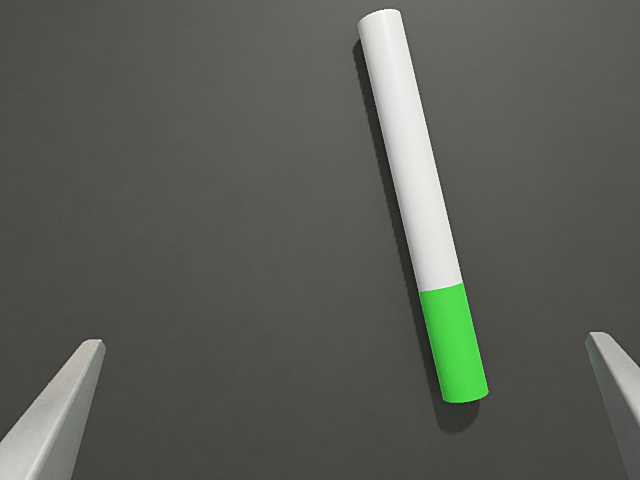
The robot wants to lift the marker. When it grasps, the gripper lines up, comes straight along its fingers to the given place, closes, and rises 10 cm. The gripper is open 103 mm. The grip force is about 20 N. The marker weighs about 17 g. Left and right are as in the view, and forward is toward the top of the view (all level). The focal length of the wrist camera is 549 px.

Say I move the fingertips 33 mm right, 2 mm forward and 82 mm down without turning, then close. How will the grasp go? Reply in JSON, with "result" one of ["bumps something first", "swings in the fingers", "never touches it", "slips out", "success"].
{"result": "success"}

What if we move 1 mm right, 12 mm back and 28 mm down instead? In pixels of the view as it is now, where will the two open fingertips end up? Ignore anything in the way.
[153, 373] and [545, 368]
